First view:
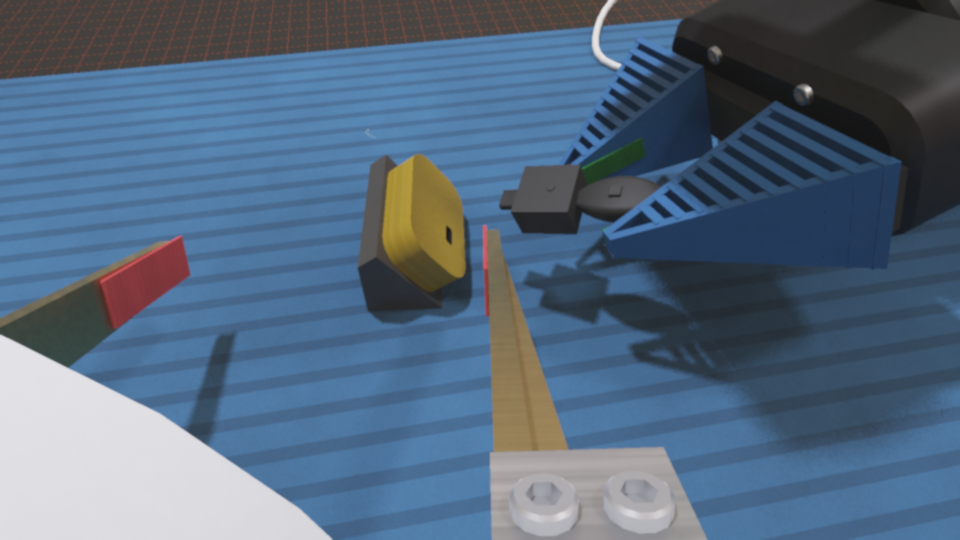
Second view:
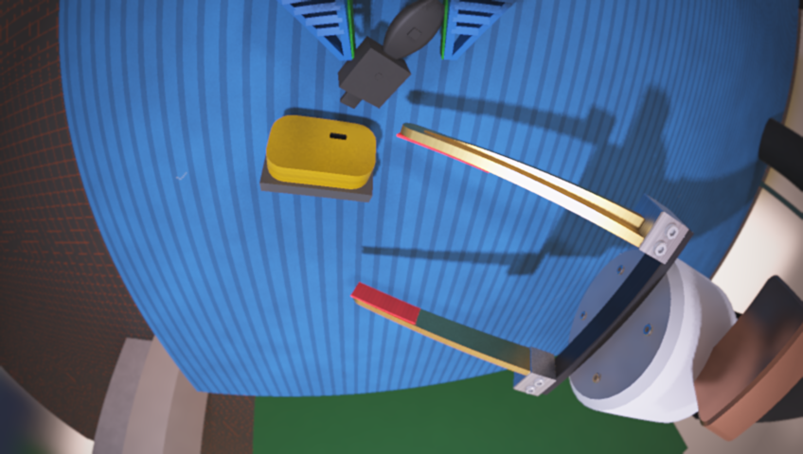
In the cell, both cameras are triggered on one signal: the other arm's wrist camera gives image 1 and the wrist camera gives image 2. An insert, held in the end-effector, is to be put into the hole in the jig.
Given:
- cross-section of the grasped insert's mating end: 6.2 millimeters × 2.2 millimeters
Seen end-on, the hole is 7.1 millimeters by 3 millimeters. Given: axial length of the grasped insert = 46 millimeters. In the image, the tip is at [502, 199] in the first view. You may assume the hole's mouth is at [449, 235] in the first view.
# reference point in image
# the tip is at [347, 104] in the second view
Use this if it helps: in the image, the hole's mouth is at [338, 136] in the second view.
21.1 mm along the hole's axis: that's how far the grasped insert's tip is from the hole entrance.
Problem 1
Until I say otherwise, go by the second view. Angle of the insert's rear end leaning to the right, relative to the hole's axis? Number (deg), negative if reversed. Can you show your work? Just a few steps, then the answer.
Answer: Tip at [347, 104]
30 mm back along its center line: [403, 38]
If it were straight, that would be at [367, 34]
The difference has a component of 37.6 px to the right
At about 3.43 px/mm, that's 37.6 / 3.43 = 11.0 mm
Its rear end leans asin(11.0 / 30) = 22° that way, so its tip points to the left
Answer: +22

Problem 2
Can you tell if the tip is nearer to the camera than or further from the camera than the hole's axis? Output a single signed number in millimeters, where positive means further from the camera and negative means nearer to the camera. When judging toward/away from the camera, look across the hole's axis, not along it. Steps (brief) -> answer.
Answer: The second view: tip at [347, 104], hole at [338, 136]
The first view: tip at [502, 199], hole at [449, 235]
Let g be the gap along the axis, d the offset away from the second view's camera, and s the offset to the right in the second view
s ≈ 0.1 mm
In the second view it looks 11.7 mm out along the axis: 0.62 g + 0.79 d = 11.7
In the first view it looks 18.7 mm out along the axis: 0.91 g + 0.22 d - 0.36 s = 18.7
Solving: g = 21.0 mm, d = -1.7 mm
Answer: -1.7

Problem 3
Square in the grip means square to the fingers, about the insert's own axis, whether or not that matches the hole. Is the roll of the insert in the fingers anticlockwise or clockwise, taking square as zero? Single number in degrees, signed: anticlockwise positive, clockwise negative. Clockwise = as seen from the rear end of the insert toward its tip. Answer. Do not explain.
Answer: +15

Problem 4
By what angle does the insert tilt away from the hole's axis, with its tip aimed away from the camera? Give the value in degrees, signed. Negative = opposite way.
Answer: -18

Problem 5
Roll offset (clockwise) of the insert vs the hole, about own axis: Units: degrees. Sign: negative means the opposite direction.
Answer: -3
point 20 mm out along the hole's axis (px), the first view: [502, 205]
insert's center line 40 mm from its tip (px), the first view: [641, 199]
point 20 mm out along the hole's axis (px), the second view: [346, 102]
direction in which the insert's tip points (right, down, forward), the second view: [-0.65, 0.51, 0.57]
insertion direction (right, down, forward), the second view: [-0.32, 0.35, 0.88]
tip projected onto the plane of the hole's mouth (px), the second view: [337, 139]
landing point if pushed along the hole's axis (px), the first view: [445, 232]
